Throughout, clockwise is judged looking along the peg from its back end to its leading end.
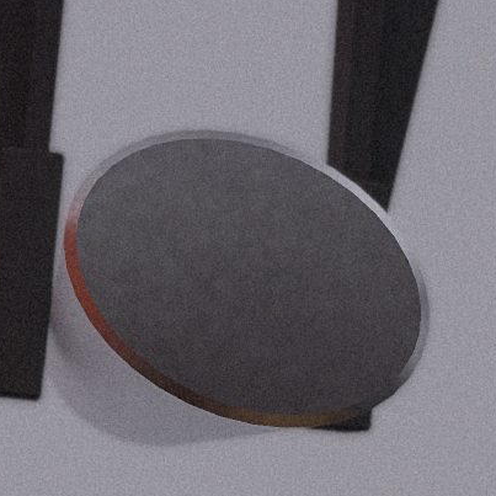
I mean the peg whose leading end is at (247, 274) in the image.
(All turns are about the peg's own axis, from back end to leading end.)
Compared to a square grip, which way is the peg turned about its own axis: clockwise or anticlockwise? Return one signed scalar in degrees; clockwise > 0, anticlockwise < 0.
-19.4
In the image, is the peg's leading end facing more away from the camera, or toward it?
toward
